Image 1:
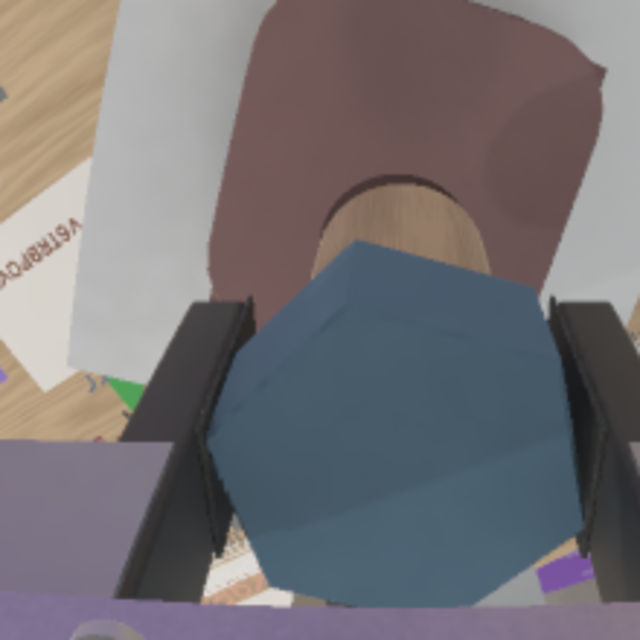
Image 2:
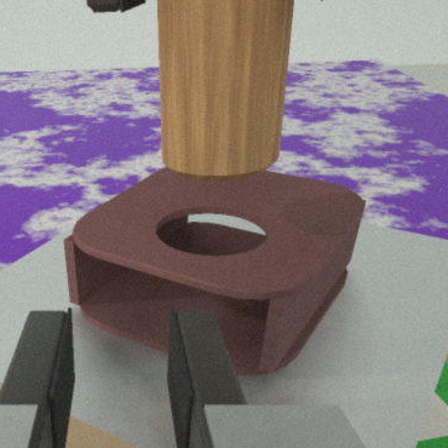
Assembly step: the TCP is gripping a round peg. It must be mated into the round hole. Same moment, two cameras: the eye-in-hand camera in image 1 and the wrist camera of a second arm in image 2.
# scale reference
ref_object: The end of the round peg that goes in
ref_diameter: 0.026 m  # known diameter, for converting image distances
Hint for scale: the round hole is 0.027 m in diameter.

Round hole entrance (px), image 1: (396, 248)
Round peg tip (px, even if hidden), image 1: (401, 260)
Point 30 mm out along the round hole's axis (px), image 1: (405, 320)
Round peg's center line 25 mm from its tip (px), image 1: (401, 327)
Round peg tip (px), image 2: (219, 164)
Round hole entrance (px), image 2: (211, 229)
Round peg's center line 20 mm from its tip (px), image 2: (222, 66)
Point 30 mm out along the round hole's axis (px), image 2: (222, 93)
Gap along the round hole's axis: 14.5 mm
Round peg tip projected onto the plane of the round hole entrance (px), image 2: (214, 223)
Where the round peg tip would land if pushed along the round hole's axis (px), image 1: (397, 230)
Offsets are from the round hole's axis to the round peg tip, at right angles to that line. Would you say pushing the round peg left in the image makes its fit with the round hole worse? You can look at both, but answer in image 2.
No
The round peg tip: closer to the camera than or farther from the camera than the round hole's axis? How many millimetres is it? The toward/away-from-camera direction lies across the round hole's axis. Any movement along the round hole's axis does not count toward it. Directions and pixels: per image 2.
3.1 mm farther
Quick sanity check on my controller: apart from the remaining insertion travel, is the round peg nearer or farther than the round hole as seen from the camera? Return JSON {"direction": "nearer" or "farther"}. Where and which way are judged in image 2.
{"direction": "farther"}
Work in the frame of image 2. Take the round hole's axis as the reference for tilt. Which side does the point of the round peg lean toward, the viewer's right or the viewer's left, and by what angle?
The viewer's right, 3°
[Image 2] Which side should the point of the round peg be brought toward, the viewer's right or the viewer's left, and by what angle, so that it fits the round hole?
The viewer's left, 3°
